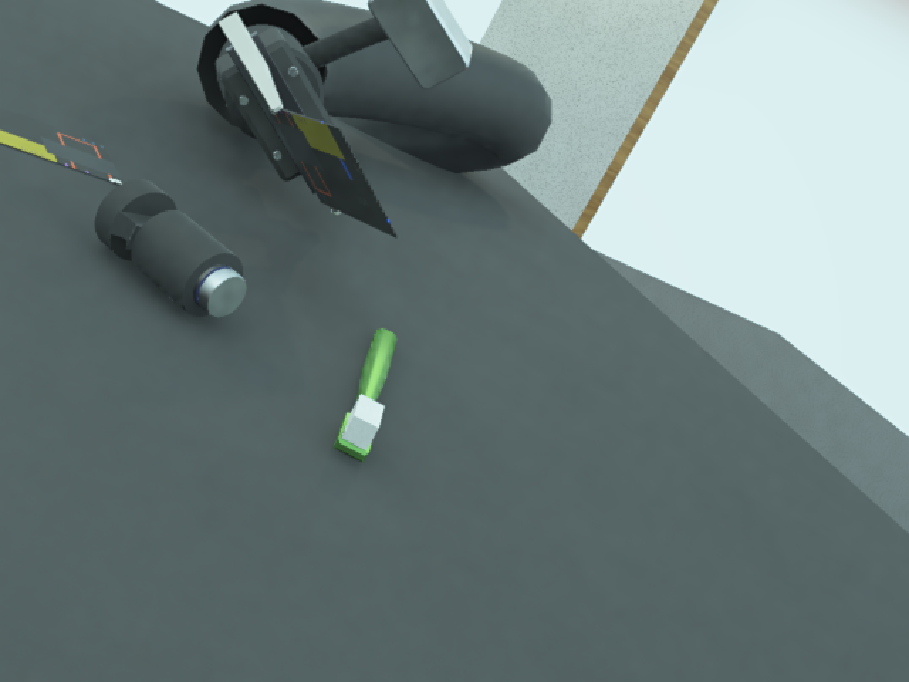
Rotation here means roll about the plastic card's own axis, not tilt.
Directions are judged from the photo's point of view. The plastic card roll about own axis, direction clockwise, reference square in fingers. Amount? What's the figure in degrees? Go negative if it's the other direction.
+2

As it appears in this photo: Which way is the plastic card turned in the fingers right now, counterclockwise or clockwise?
clockwise

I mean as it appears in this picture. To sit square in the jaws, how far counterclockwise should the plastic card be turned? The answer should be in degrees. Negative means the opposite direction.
+2

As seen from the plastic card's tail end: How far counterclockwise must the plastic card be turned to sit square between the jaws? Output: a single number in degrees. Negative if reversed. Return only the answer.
-2
